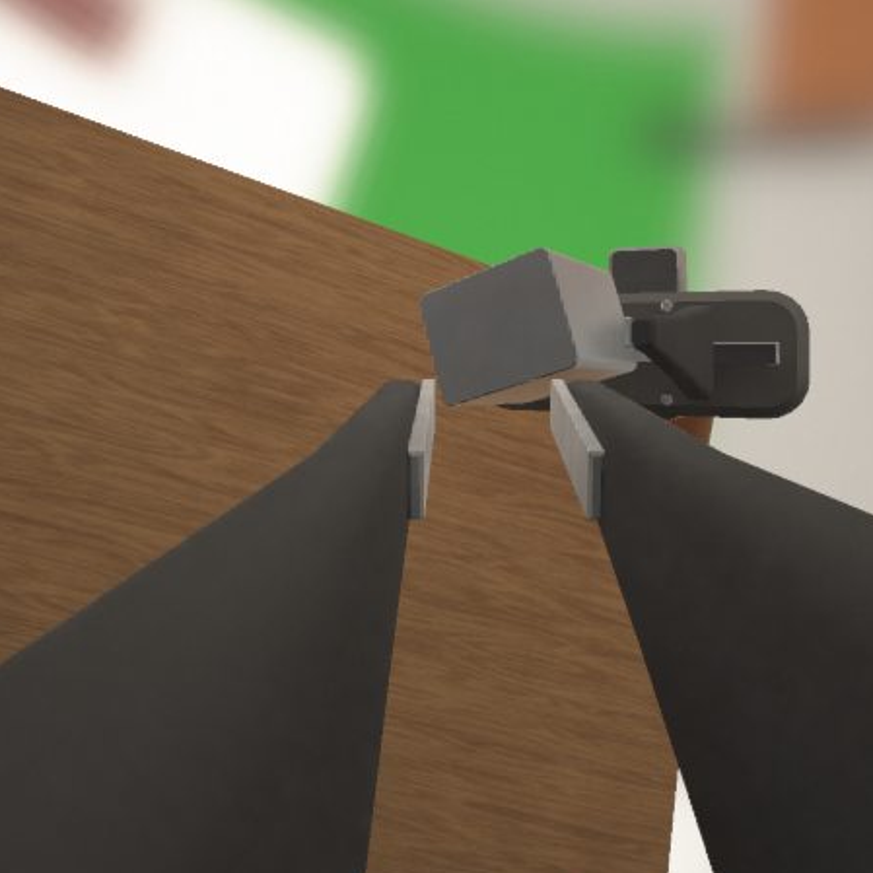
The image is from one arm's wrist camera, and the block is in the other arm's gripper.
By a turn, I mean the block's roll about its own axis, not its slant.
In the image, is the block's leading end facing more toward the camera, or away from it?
toward
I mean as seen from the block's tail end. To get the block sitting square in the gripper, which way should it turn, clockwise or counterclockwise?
counterclockwise
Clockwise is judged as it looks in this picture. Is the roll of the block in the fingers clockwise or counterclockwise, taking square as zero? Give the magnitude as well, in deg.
counterclockwise, 17°
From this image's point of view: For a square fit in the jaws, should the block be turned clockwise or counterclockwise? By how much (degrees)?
clockwise, 17°
